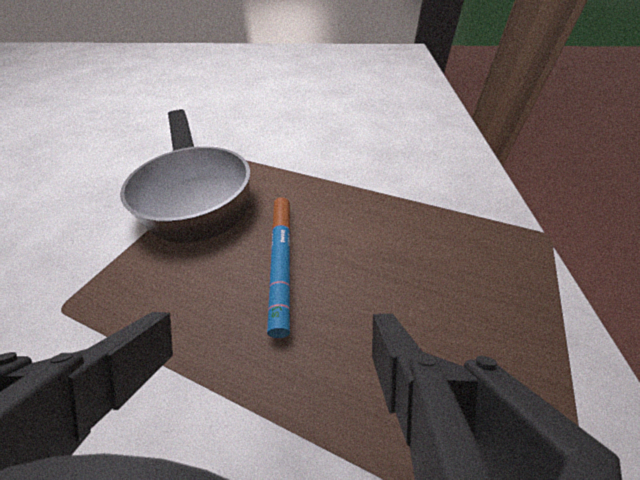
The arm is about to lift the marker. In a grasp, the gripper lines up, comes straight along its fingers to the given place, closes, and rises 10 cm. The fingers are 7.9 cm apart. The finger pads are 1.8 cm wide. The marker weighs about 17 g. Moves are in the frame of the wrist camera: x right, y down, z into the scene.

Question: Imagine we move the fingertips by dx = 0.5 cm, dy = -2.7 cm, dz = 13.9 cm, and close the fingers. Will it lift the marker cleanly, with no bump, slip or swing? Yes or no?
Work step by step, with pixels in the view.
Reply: Open fingertips: [258, 251] and [349, 251]
Their height above the table: 0.9 cm
Way in: clear.
The fingers overlap it by 2.1 cm from their tips.
Width at the pads: 1.5 cm
Once gripped, the pads press on it head-on.
Weight: about 17 g
Center of mass: [280, 255]
The pads can hold that.
Answer: Yes

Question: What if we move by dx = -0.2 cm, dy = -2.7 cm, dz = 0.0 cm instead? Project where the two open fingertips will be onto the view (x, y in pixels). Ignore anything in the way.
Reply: [167, 264] and [366, 265]

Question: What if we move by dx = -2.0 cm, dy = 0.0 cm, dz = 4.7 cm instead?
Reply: [177, 307] and [320, 308]

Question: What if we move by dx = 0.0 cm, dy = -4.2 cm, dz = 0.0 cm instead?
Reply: [172, 227] and [372, 228]

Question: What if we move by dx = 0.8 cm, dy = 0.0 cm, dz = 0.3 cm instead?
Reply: [196, 331] and [391, 332]
